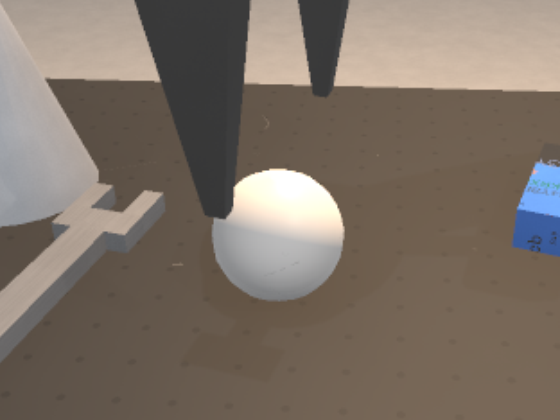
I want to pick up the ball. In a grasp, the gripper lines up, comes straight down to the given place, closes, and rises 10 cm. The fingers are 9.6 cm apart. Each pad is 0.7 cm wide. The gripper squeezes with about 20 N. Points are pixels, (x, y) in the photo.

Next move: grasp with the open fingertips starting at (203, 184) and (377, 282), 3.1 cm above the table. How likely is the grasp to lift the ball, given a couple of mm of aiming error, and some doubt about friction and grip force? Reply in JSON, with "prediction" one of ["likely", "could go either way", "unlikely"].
{"prediction": "likely"}
